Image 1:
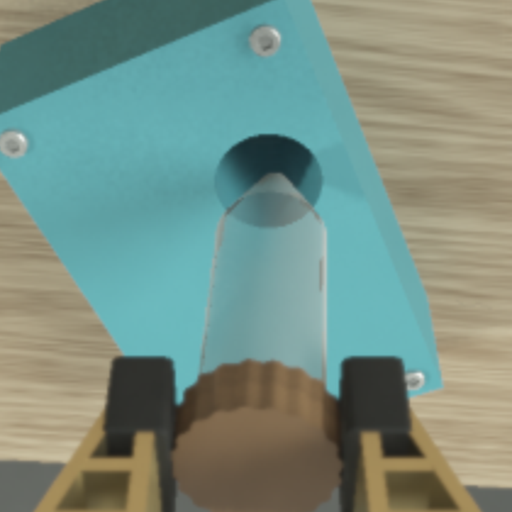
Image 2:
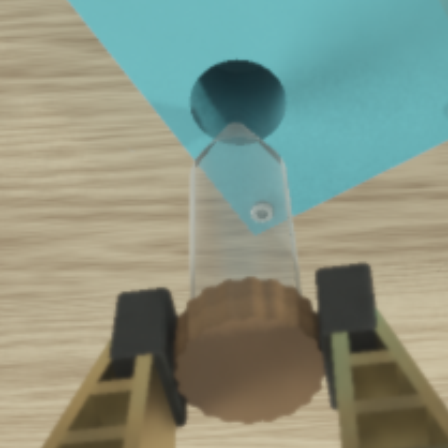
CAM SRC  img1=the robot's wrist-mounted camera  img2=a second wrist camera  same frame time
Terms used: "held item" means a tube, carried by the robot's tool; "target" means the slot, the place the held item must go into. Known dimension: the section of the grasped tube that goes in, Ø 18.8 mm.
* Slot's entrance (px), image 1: [268, 182]
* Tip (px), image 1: [274, 183]
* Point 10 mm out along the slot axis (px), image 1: [269, 213]
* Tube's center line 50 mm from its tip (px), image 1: [262, 371]
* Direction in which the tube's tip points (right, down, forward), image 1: [0.05, -0.72, 0.69]
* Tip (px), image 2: [235, 132]
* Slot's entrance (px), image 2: [238, 103]
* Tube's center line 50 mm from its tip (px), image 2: [245, 290]
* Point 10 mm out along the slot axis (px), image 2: [237, 130]
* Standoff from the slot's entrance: 5.6 mm
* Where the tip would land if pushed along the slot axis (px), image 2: [235, 118]
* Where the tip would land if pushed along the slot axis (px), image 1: [274, 167]
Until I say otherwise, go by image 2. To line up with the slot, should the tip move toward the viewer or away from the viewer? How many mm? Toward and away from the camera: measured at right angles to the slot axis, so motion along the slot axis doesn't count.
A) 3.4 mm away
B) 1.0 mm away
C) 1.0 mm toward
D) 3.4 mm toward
D
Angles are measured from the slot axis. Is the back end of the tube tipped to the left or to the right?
right
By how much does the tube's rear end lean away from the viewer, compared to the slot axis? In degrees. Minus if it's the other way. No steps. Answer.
-1
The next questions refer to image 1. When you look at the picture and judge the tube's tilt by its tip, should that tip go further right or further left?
The tip should go further left.
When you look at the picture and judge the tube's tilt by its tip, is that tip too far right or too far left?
The tip is too far right.
